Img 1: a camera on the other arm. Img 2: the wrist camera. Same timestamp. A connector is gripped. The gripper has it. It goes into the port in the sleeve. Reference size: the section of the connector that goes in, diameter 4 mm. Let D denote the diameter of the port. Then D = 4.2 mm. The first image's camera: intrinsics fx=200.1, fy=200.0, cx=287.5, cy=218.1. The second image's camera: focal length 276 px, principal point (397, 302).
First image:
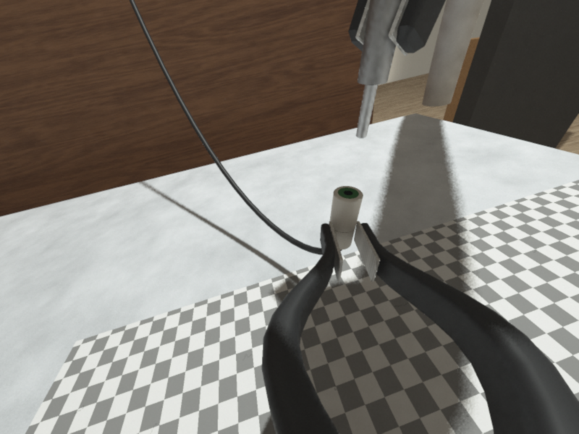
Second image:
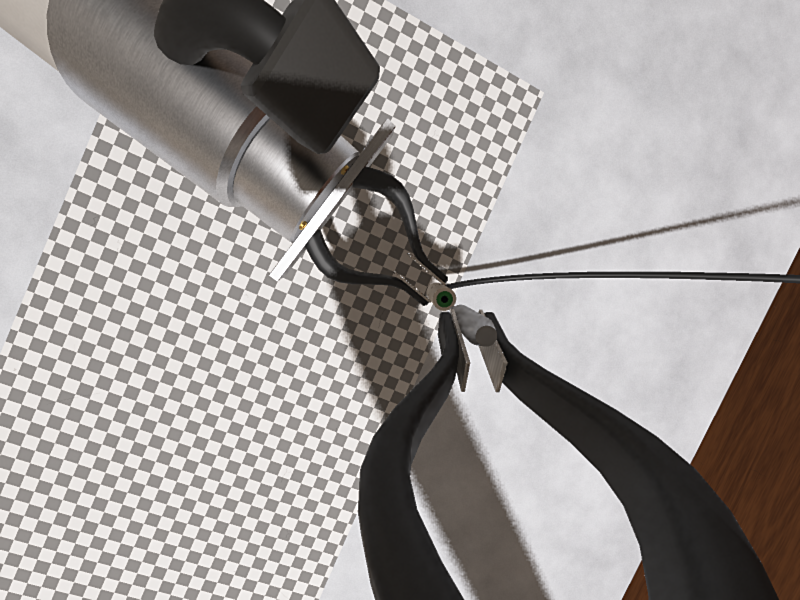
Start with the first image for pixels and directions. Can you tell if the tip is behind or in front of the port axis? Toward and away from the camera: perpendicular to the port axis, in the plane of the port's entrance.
behind

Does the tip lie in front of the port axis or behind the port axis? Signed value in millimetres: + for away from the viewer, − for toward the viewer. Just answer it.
1

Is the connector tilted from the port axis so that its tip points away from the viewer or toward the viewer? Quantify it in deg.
4 degrees away

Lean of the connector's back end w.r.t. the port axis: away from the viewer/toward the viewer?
toward
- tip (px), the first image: (360, 137)
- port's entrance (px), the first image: (348, 192)
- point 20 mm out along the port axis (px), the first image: (356, 150)
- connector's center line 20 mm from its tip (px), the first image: (373, 74)
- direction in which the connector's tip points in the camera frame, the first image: [0.05, 0.72, 0.69]
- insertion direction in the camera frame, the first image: [0.04, 0.76, 0.65]
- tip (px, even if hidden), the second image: (453, 309)
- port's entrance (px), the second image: (444, 299)
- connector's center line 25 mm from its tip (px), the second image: (464, 318)
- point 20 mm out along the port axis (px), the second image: (451, 305)
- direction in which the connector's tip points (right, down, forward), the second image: [0.03, -0.10, 0.99]
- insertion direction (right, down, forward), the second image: [-0.01, -0.16, 0.99]
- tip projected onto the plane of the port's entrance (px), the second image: (444, 301)
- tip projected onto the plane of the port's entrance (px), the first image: (350, 191)

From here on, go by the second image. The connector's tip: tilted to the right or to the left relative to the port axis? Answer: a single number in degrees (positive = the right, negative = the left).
2

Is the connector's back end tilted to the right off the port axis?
no

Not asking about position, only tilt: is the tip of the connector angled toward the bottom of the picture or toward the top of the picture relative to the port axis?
down
